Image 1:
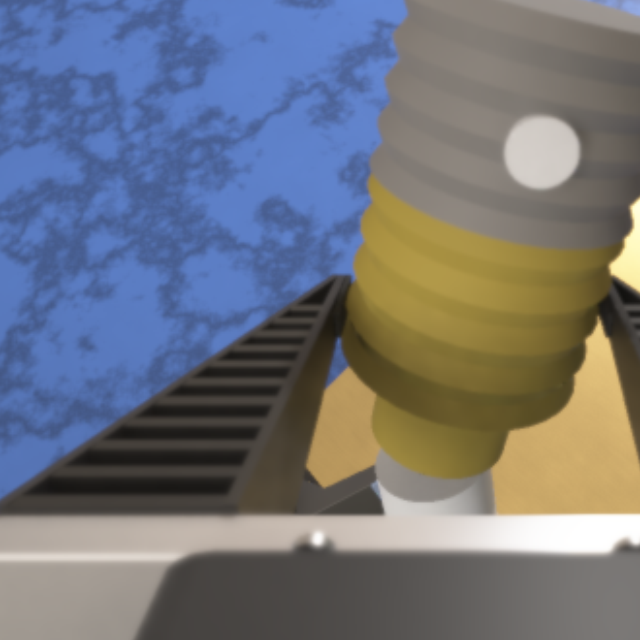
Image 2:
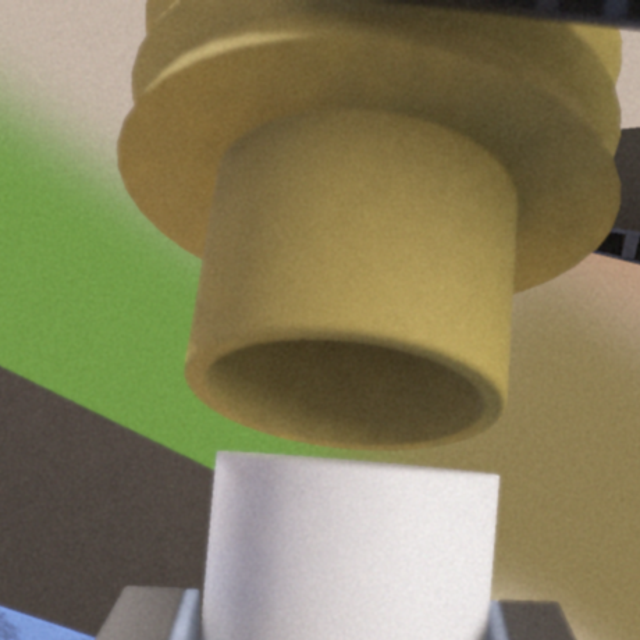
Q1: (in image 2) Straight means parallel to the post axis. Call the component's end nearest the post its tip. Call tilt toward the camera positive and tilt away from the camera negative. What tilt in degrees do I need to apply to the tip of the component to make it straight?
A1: -19°

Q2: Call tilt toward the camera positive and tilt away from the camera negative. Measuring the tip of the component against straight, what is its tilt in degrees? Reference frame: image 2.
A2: +19°

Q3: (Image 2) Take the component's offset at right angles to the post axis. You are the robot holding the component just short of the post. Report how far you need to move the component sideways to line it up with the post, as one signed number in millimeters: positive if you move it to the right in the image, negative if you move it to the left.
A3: +1.8 mm

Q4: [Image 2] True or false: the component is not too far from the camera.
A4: False

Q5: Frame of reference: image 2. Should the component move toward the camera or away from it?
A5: toward

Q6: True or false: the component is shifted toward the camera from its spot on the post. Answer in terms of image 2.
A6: False
